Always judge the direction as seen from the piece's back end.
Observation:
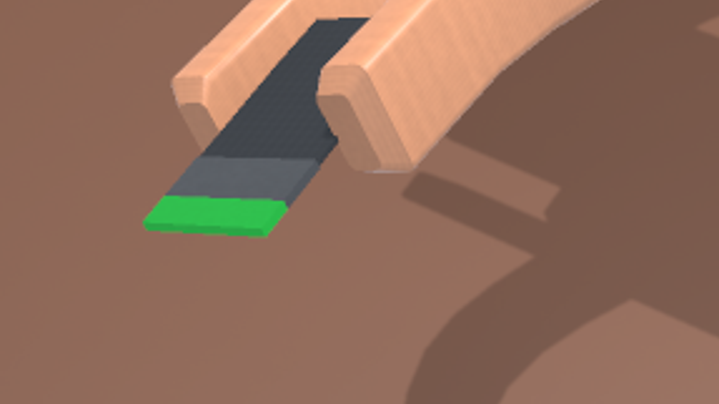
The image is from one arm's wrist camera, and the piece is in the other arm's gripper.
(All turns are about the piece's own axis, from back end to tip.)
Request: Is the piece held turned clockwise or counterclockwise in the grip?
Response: Counterclockwise
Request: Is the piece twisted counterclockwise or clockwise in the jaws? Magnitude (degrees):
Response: Counterclockwise, 5 degrees
